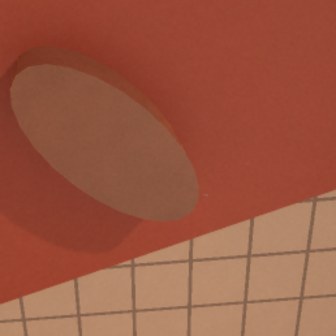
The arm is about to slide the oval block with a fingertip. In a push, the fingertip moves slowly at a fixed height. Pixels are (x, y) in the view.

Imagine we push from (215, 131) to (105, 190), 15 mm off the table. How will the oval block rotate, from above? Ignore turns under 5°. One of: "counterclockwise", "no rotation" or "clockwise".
clockwise

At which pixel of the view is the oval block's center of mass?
(105, 135)
